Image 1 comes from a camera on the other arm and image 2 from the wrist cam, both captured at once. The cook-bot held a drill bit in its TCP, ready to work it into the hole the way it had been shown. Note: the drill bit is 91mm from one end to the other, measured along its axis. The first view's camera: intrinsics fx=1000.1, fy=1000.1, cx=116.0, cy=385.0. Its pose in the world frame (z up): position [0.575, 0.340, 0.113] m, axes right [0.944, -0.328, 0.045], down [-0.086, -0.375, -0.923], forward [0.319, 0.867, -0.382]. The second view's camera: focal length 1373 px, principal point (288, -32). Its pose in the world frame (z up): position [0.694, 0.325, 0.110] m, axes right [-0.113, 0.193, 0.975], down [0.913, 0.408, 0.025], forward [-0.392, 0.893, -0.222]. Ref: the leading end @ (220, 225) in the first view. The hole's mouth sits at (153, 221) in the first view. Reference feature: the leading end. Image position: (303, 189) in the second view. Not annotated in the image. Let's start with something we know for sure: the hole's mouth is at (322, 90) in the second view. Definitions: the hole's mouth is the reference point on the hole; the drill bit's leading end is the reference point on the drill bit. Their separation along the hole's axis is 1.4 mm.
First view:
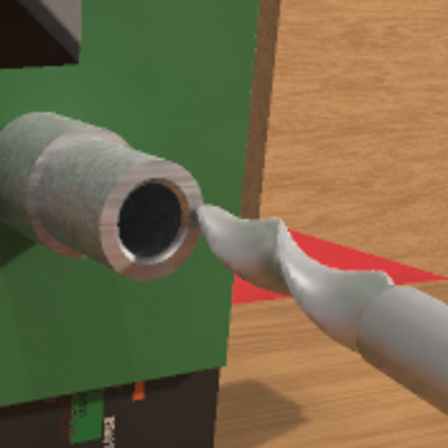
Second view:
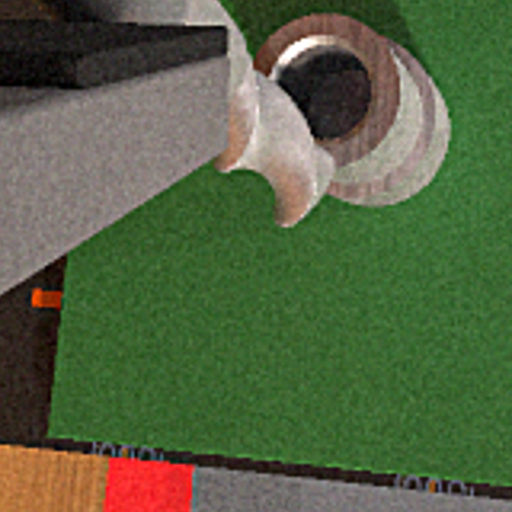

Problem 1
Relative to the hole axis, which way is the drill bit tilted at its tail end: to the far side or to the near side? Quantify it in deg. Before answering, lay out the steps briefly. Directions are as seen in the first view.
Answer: If it were straight, the drill bit would be seen about 39° from end-on
It's seen about 31° from end-on
Its tail end leans 39 - 31 = 8° to the near side, so its leading end points to the far side
So: 8 degrees to the near side

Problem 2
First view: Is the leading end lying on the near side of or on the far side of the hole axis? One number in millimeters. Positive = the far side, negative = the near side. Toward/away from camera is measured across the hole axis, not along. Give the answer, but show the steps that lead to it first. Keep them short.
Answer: The first view: leading end at (220, 225), hole at (153, 221)
The second view: leading end at (303, 189), hole at (322, 90)
Let g be the gap along the axis, d the offset away from the first view's camera, and s the offset downward in the first view
s ≈ -3.7 mm
In the first view it looks 11.0 mm out along the axis: 0.57 g + 0.82 d + 0.02 s = 11.0
In the second view it looks 11.5 mm across the axis (down is positive): 0.98 d + 0.21 s = 11.5
Solving: g = 1.4 mm, d = 12.5 mm
So: 12.5

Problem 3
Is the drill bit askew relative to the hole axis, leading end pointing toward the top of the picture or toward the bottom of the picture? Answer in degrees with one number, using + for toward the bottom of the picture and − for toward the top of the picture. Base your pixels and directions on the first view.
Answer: -5

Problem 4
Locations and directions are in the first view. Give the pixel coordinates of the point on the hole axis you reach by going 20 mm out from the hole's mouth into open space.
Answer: (222, 250)

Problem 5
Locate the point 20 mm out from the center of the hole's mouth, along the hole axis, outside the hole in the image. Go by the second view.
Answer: (291, 66)

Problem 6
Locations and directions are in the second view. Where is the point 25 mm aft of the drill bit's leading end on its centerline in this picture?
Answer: (256, 137)

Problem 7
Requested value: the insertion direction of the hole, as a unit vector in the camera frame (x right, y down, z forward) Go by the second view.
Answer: [0.21, 0.23, 0.95]

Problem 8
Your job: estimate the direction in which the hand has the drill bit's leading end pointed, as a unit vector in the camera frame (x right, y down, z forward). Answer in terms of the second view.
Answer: [0.22, 0.38, 0.90]

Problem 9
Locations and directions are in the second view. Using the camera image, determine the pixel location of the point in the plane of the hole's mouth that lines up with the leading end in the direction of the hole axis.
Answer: (305, 189)

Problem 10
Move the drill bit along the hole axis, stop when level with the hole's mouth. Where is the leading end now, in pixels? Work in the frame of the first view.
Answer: (216, 223)

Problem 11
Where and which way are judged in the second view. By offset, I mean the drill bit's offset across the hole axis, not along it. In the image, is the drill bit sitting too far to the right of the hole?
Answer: No

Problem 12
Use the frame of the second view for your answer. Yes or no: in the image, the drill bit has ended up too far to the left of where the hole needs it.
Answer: Yes
